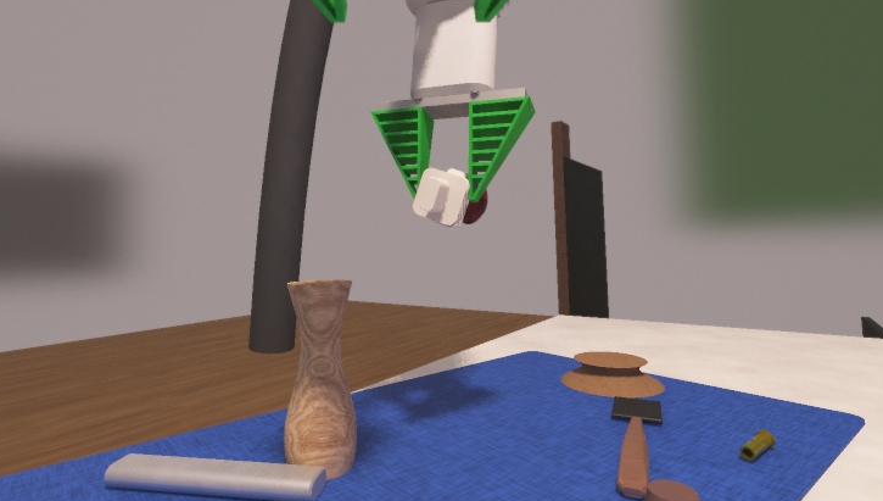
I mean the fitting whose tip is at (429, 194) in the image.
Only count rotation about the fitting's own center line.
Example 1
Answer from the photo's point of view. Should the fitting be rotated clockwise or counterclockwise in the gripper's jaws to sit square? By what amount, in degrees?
19° counterclockwise
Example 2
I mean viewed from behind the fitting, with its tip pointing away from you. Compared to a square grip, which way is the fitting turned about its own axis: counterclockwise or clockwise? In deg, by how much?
19° counterclockwise
